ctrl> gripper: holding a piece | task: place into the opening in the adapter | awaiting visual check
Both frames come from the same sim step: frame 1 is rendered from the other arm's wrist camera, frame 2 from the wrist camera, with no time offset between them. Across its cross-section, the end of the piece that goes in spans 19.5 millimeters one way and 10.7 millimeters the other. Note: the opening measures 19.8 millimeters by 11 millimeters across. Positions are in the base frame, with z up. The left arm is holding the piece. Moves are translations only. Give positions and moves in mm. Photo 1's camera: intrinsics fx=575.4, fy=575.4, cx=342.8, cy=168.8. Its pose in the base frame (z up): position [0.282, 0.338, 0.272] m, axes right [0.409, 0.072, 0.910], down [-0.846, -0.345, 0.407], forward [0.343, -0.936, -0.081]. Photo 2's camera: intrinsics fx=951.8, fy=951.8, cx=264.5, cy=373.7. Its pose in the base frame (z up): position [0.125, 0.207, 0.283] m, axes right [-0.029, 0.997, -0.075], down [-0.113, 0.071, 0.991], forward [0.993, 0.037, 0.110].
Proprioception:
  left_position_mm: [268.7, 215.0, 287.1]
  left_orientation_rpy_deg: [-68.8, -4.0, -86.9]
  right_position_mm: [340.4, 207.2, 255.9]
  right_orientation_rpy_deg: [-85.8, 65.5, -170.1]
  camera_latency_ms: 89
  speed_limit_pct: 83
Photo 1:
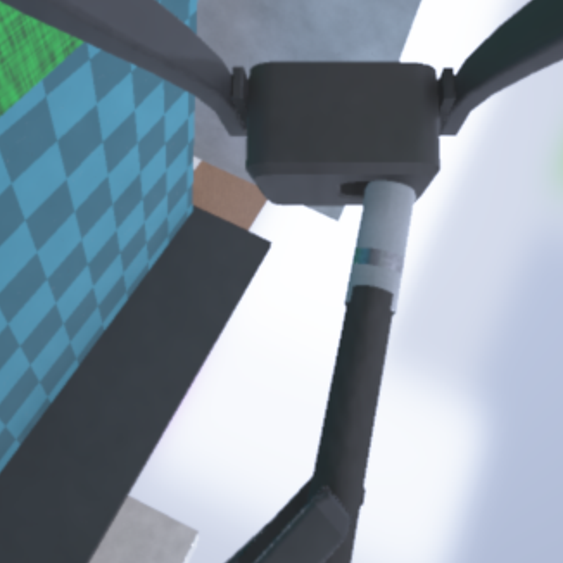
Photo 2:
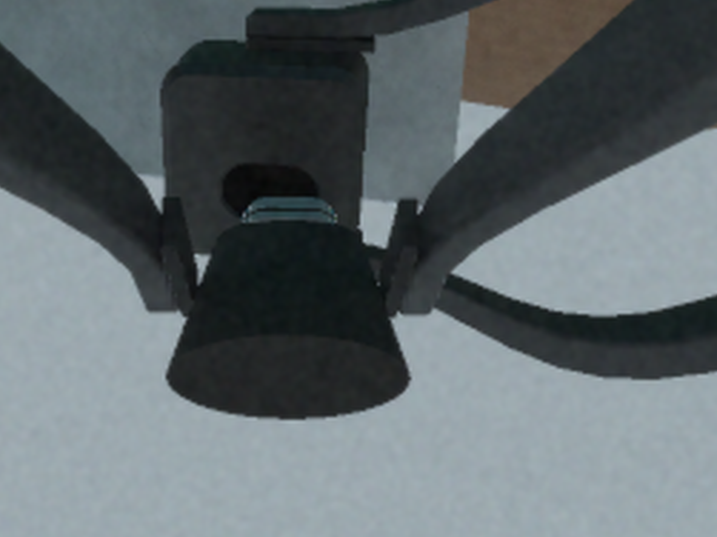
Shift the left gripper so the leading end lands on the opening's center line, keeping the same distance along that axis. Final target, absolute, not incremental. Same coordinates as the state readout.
[267.0, 210.1, 282.0]
